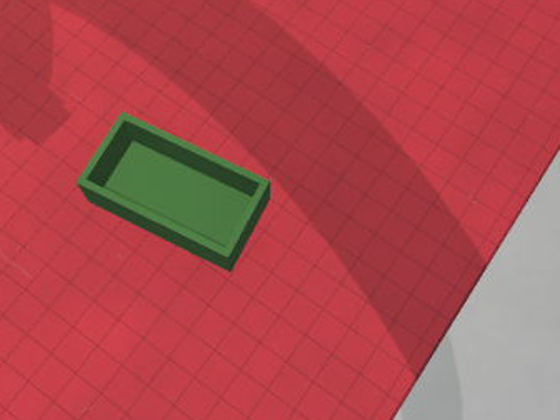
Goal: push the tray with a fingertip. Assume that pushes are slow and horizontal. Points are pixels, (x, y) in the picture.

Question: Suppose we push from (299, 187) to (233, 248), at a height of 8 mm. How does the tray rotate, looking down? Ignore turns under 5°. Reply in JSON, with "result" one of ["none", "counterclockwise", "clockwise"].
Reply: {"result": "clockwise"}
